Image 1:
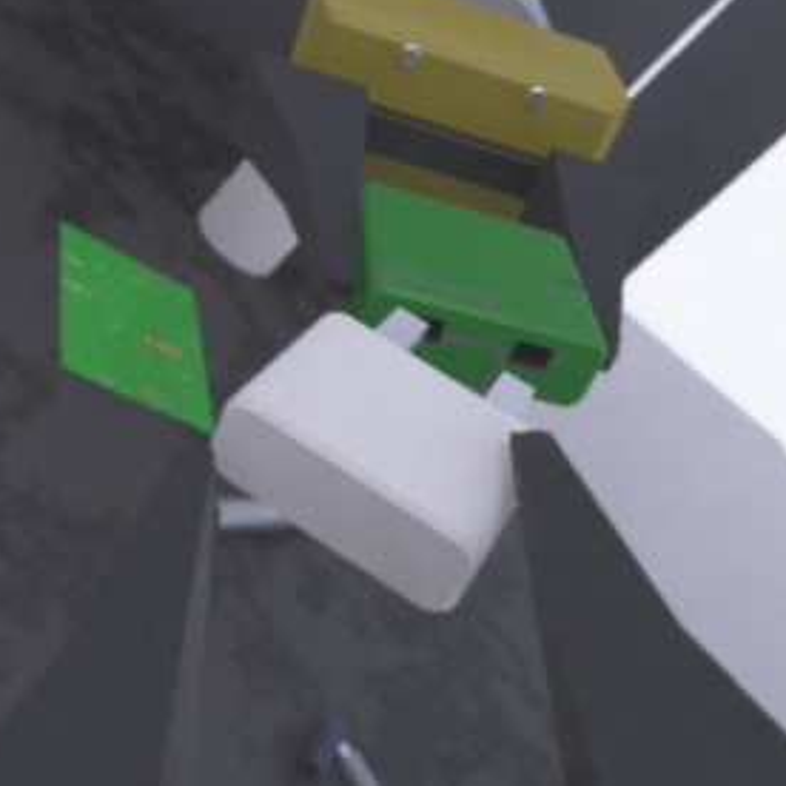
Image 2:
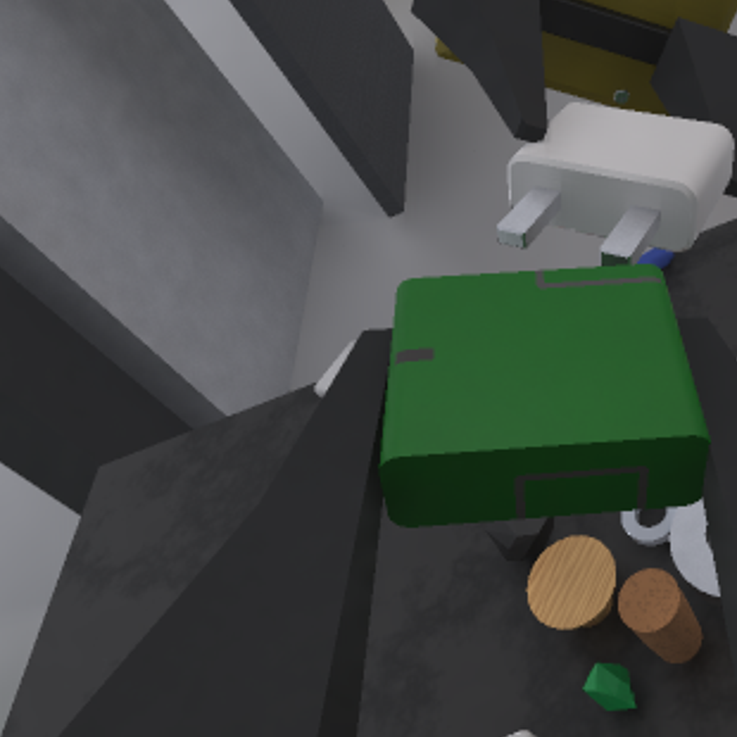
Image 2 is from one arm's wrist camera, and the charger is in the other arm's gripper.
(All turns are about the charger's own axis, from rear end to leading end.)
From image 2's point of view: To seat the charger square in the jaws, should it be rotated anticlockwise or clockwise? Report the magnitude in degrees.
Clockwise, 23 degrees
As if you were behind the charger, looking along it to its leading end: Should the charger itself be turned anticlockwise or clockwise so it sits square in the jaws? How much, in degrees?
Anticlockwise, 23 degrees
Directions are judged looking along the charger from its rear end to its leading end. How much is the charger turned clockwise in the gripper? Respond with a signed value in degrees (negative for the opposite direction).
23
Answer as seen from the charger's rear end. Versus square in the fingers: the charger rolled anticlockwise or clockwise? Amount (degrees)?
Clockwise, 23 degrees
